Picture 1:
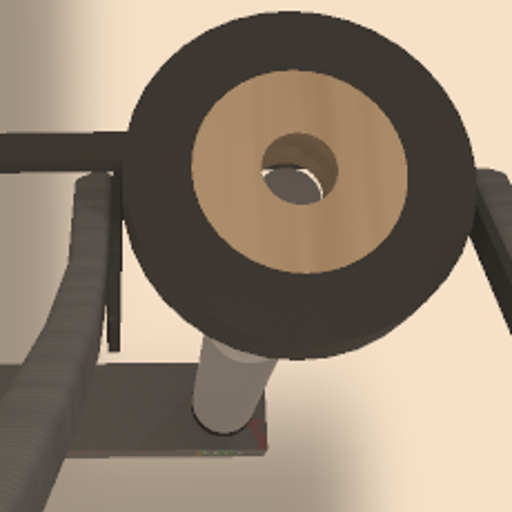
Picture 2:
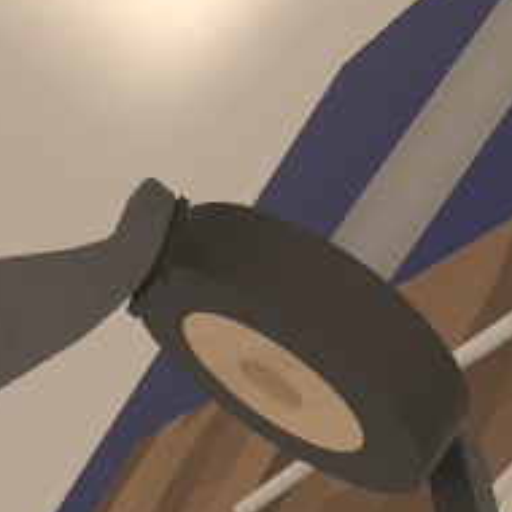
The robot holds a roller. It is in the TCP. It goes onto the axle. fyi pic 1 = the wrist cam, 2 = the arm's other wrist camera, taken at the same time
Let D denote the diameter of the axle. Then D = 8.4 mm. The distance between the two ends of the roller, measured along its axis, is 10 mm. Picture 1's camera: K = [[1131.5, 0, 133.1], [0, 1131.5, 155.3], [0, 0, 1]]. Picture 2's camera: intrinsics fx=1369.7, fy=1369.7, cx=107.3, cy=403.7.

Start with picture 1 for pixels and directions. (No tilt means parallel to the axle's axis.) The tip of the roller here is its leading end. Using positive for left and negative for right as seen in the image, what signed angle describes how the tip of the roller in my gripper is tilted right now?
2°
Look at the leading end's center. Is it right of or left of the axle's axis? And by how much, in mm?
Left, 0.2 mm
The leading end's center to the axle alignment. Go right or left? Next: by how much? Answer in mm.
Right, 0.2 mm
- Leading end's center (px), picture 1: x=287, y=196
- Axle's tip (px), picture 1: x=287, y=199
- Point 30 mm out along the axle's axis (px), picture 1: x=320, y=95
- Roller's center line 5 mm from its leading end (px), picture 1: x=293, y=182
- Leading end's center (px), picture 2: x=320, y=318
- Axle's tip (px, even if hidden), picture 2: x=323, y=310
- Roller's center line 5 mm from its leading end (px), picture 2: x=295, y=350
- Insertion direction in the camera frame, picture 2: [0.58, -0.79, 0.20]
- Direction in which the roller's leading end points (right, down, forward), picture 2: [0.60, -0.77, 0.23]
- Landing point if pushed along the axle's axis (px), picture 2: x=324, y=311
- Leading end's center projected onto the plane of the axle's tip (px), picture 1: x=286, y=199
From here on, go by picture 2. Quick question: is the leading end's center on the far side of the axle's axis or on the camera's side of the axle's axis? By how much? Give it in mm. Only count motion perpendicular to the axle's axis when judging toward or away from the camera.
Far side, 0.1 mm
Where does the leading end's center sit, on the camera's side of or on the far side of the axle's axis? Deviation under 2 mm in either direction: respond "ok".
ok
